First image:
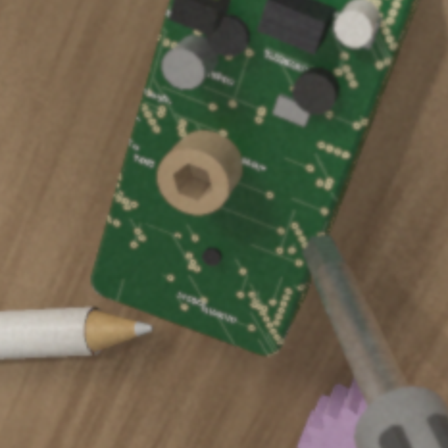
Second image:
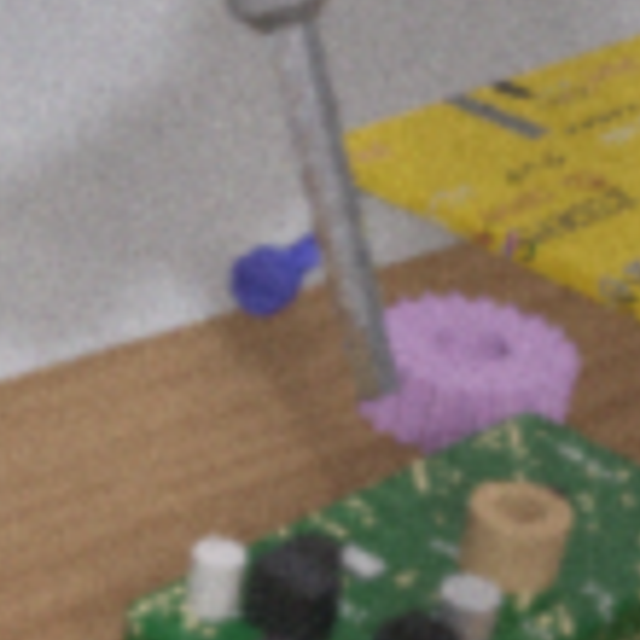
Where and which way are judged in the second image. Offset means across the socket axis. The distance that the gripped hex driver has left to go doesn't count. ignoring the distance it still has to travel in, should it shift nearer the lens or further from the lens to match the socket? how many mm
nearer the lens, 13.1 mm
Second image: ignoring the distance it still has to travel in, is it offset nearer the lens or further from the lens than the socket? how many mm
further from the lens, 13.1 mm
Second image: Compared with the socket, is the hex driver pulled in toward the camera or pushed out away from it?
Pushed out
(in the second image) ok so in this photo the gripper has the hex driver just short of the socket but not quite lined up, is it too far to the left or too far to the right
too far to the left
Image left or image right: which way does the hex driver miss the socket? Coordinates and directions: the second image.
Image left
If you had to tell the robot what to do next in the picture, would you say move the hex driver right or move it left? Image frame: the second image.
I'd say move it right.
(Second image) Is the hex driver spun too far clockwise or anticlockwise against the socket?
anticlockwise
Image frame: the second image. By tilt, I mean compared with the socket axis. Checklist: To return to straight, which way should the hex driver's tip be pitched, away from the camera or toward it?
The tip should be pitched 7° away from the camera.
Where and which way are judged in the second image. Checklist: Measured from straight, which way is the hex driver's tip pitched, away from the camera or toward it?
The tip is pitched 7° toward the camera.
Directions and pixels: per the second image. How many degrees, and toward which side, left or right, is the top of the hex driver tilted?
24 degrees, left
